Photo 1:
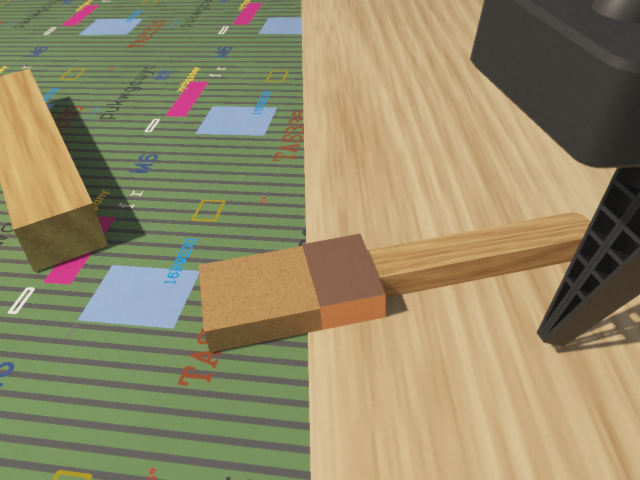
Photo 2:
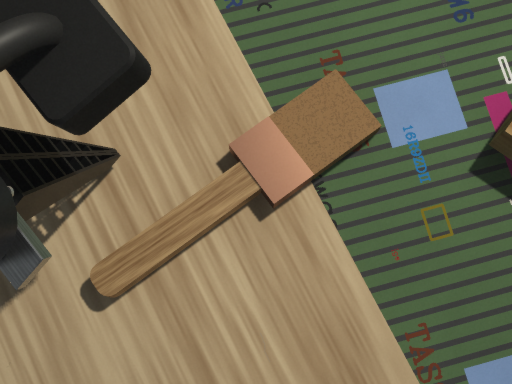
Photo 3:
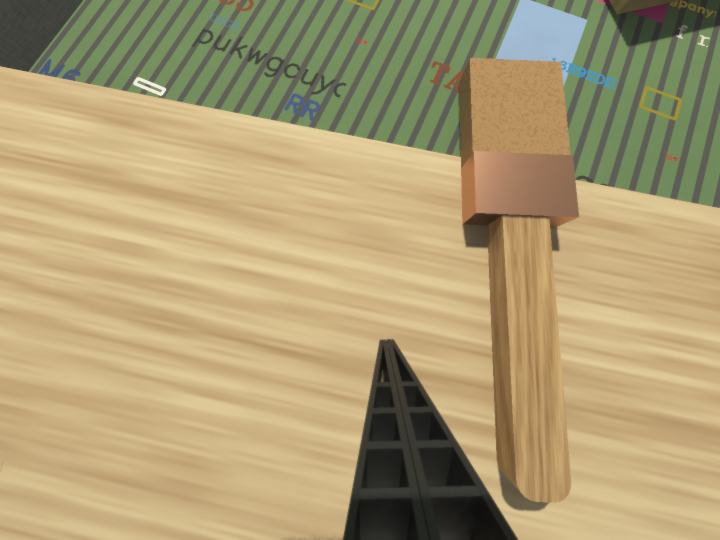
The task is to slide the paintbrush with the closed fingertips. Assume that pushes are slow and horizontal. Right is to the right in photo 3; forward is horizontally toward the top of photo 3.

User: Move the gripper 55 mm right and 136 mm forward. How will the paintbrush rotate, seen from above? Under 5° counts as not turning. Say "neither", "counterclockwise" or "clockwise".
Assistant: clockwise

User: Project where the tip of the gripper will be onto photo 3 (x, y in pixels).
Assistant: (499, 46)

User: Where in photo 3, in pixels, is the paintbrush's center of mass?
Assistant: (516, 219)

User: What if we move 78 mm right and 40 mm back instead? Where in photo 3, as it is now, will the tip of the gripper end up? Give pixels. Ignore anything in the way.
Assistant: (611, 468)
